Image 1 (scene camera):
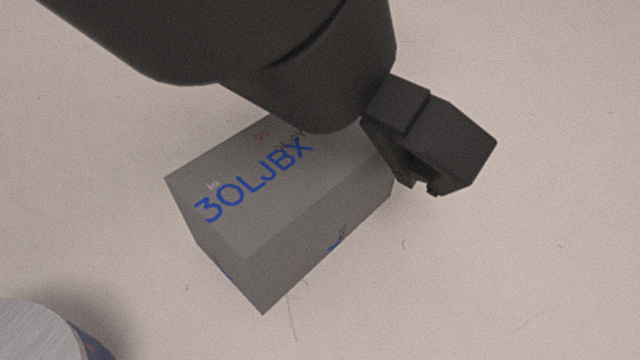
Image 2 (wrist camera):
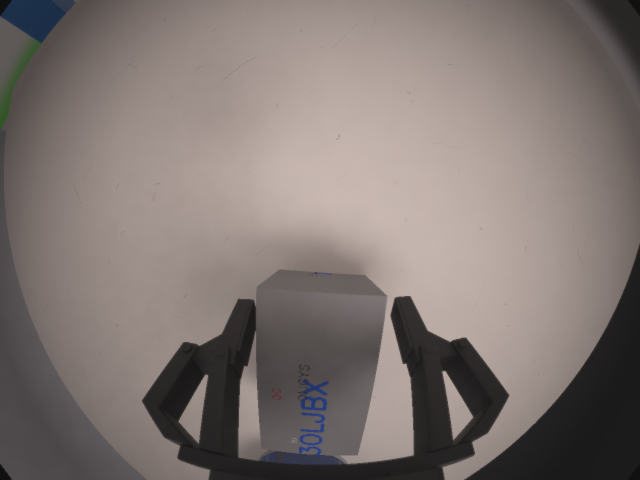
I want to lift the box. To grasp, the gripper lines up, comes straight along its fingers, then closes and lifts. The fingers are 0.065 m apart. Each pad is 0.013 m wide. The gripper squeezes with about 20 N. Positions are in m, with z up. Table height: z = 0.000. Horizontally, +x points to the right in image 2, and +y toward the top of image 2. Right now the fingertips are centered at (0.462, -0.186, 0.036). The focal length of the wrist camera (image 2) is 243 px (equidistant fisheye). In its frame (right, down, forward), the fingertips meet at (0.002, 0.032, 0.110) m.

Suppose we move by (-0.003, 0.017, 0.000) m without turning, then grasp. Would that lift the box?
Yes.
